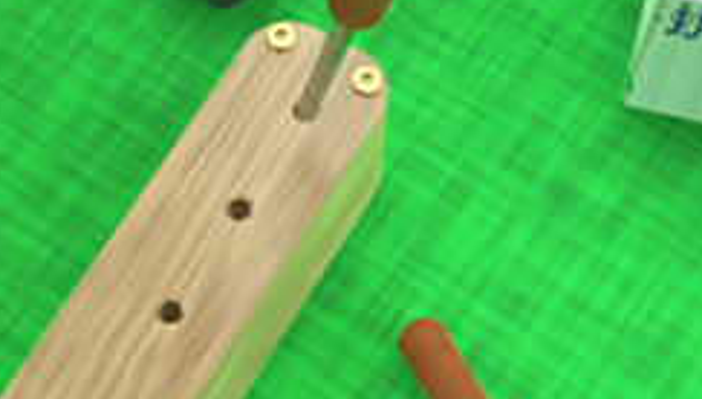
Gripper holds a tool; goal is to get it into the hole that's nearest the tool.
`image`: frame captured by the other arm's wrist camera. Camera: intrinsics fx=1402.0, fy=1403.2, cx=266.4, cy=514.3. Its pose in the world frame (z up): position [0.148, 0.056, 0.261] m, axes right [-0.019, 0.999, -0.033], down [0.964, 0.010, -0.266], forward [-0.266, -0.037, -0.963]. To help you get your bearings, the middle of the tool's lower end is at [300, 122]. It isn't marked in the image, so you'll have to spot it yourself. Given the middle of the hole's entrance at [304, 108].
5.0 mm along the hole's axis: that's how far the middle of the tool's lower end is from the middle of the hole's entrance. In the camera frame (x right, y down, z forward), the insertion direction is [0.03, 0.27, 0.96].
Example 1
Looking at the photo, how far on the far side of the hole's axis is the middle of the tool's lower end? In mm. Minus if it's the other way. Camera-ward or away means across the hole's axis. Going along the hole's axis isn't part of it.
-6
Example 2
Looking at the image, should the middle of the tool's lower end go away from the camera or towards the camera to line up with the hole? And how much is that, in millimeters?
away, 6 mm
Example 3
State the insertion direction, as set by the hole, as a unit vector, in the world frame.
[0.00, 0.00, -1.00]
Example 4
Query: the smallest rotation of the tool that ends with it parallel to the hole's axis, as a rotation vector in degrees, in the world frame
[13, -4, 0]
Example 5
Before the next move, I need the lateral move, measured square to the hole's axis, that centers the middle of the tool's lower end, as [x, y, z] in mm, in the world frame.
[-5.9, 0.6, 0.0]
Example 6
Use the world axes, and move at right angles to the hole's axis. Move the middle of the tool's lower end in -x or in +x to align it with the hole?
-x
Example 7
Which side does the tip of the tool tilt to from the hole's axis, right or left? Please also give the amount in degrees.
left, 13°
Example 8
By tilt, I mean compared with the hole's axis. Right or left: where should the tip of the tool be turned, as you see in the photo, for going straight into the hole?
right
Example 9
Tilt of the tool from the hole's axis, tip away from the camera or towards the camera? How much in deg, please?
away, 5°
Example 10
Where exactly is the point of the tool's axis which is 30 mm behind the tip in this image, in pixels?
[340, 36]
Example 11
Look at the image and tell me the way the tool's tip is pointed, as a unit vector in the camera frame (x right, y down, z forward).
[-0.19, 0.19, 0.96]
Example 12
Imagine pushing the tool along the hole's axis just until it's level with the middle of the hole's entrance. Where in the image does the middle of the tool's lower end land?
[301, 136]
